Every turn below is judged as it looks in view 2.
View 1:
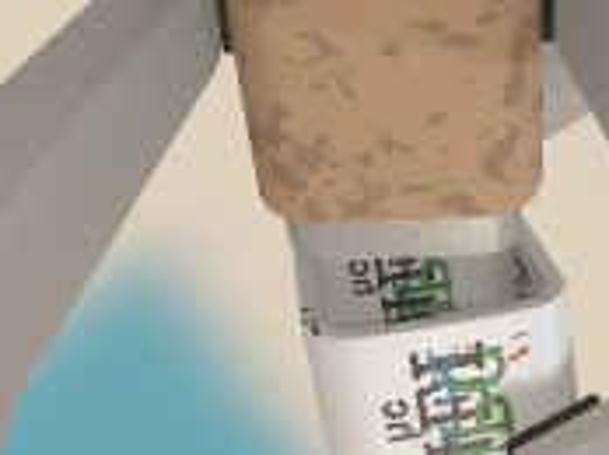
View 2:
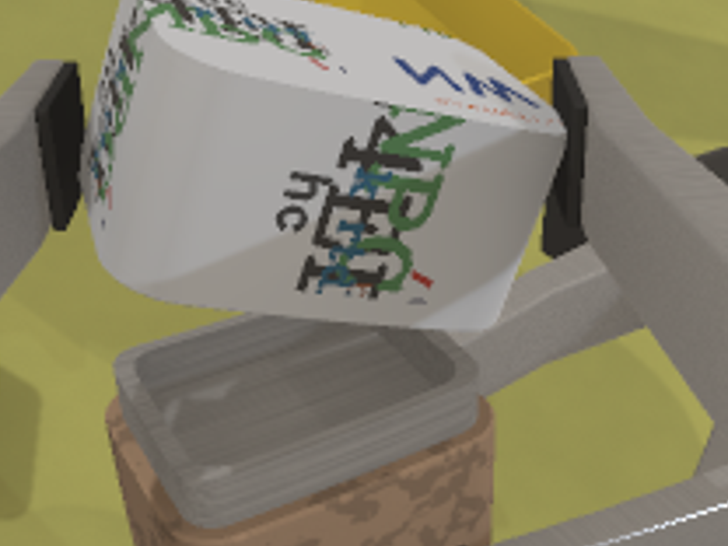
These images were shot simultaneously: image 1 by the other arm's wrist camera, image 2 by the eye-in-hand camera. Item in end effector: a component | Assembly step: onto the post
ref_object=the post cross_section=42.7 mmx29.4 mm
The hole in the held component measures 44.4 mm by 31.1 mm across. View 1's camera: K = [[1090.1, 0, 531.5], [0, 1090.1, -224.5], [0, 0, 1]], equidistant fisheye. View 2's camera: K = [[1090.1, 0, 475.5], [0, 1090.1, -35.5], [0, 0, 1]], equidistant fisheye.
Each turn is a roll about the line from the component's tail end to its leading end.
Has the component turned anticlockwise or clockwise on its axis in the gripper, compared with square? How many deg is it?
anticlockwise, 21°
